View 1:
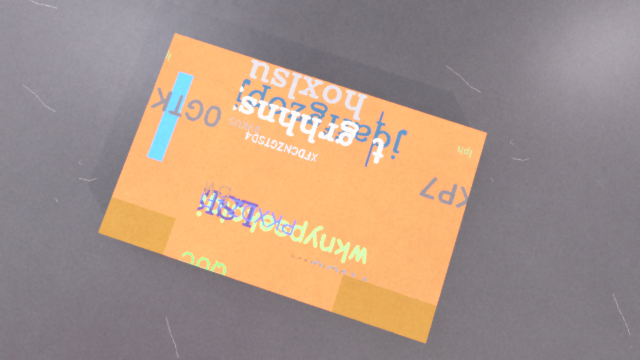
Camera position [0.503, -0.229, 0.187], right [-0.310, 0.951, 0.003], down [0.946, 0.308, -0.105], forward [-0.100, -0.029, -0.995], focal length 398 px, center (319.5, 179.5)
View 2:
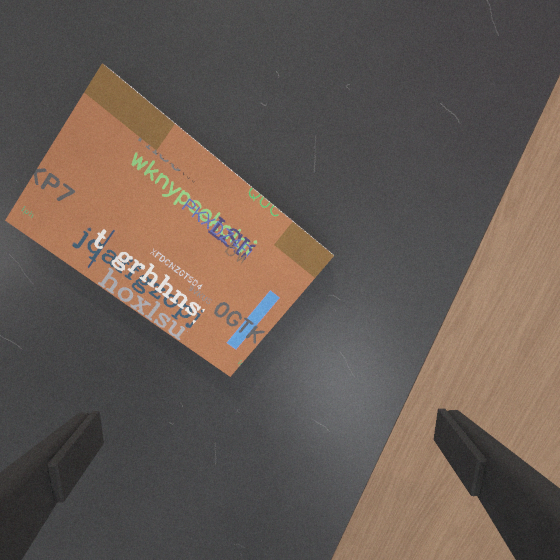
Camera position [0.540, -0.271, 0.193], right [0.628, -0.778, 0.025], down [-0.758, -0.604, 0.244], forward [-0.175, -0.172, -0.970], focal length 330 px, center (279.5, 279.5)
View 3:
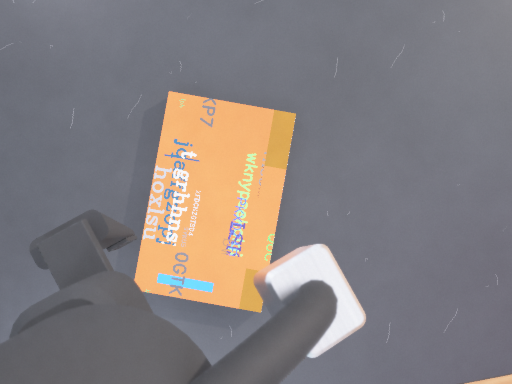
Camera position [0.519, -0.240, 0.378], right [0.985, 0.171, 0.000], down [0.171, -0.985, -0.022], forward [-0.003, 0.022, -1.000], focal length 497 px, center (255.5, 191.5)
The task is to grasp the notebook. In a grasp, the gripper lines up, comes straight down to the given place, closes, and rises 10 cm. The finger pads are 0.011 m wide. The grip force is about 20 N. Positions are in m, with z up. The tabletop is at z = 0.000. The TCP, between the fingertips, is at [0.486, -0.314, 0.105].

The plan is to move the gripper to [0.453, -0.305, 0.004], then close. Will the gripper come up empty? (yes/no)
yes

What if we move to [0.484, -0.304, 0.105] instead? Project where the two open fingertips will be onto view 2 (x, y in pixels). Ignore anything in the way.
[69, 415] and [406, 412]

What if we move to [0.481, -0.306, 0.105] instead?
[69, 426] and [403, 423]
